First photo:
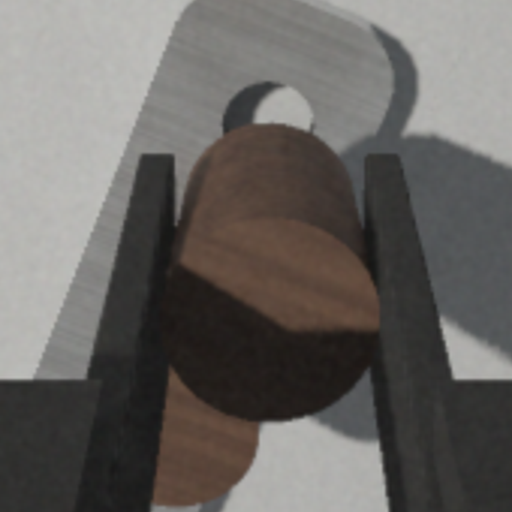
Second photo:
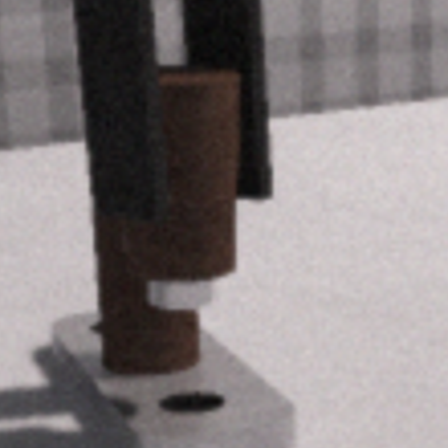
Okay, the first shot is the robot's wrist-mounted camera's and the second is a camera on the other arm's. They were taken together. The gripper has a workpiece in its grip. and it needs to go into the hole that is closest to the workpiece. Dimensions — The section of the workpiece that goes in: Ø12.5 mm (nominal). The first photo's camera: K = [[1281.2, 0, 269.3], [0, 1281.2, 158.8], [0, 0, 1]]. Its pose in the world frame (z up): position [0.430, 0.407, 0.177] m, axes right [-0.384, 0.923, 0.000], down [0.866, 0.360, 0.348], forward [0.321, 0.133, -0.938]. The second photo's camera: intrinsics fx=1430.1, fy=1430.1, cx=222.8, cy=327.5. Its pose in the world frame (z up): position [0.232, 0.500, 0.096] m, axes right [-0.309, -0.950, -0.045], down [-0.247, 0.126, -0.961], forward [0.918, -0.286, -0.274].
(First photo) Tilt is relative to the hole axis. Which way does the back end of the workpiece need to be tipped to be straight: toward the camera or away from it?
The back end needs to be tipped away from the camera.
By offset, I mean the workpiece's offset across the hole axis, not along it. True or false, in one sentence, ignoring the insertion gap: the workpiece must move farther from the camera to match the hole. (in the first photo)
False, it must not move farther from the camera.
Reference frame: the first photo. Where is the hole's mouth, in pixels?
[268, 125]
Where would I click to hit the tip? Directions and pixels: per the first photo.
[269, 189]
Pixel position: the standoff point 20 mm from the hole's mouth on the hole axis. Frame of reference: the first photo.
[267, 177]
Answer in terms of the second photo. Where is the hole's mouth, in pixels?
[192, 402]
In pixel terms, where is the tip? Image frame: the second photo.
[181, 299]
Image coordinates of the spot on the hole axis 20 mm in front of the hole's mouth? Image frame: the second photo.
[187, 302]
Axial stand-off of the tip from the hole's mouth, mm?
20.3 mm
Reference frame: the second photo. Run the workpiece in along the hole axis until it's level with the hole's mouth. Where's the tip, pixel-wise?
[186, 401]
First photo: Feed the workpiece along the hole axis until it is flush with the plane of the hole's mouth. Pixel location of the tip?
[269, 136]
